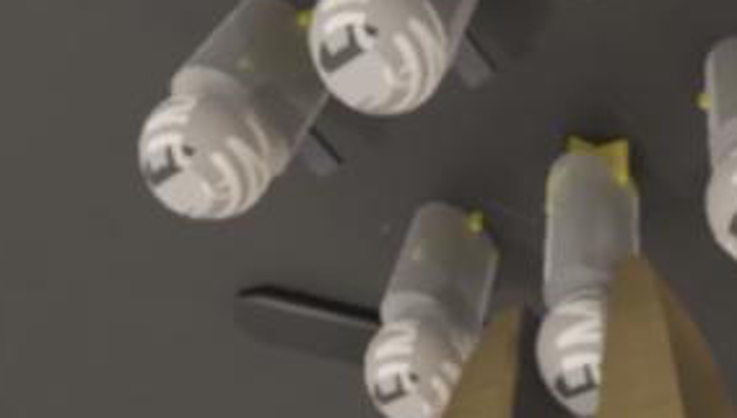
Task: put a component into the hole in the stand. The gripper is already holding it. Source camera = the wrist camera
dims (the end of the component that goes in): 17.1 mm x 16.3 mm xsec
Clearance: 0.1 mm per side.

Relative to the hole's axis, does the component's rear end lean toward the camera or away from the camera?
away
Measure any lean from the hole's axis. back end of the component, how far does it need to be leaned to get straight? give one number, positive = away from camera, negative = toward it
-7°
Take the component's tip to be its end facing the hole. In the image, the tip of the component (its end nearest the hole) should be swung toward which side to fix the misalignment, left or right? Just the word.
right
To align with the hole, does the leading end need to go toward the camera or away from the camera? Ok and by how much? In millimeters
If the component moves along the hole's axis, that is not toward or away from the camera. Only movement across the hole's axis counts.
away, 1 mm
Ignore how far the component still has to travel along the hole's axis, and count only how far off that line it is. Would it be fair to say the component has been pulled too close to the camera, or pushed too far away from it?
pulled
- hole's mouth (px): (592, 170)
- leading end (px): (594, 167)
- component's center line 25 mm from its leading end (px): (593, 258)
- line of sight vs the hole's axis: 31°
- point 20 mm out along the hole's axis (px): (585, 228)
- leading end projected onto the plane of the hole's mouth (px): (594, 164)
